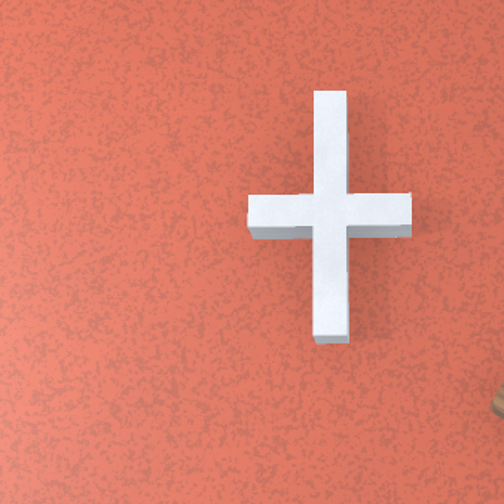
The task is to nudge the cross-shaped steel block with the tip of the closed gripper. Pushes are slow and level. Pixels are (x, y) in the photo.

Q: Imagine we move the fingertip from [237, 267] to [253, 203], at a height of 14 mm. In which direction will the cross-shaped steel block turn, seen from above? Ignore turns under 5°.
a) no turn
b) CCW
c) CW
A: c
